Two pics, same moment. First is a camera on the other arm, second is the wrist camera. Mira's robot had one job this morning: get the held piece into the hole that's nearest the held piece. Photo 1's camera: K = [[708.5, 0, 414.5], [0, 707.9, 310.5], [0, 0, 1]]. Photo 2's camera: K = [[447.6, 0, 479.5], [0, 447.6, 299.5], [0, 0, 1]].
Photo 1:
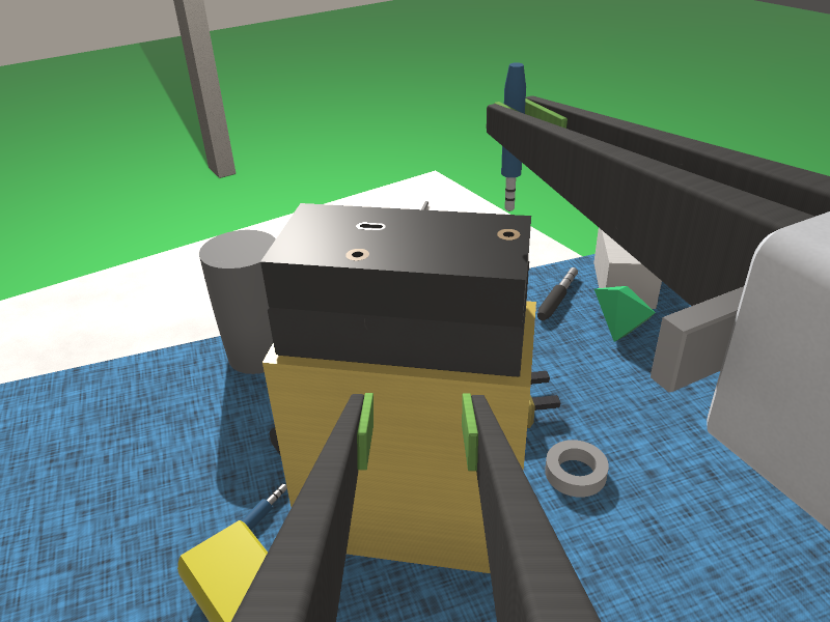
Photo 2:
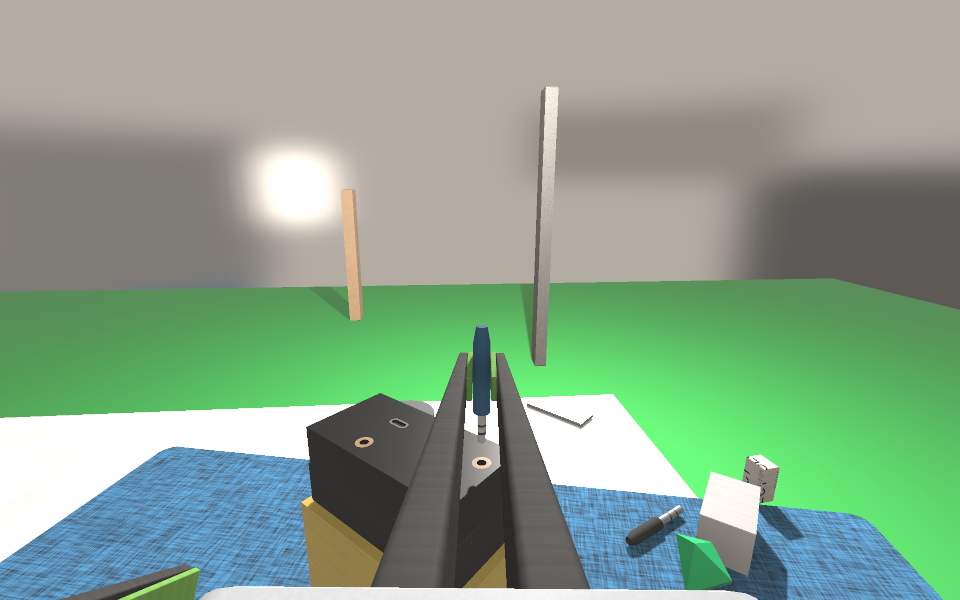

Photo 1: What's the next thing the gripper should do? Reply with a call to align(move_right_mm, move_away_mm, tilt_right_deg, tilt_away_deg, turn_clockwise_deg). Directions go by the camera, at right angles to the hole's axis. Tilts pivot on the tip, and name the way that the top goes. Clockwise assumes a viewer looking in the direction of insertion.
align(0.1, -0.1, 0, 0, 0)
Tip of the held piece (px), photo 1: (509, 209)
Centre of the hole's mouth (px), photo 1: (508, 234)
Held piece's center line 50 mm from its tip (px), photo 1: (516, 69)
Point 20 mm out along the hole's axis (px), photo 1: (511, 184)
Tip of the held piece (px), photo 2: (481, 441)
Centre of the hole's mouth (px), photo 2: (481, 462)
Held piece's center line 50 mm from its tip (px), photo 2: (481, 329)
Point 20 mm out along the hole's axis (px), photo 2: (481, 420)
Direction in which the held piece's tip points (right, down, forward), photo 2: [0.00, 0.97, 0.26]
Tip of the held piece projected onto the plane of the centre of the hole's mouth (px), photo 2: (481, 462)
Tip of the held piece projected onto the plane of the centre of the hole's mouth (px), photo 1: (508, 234)
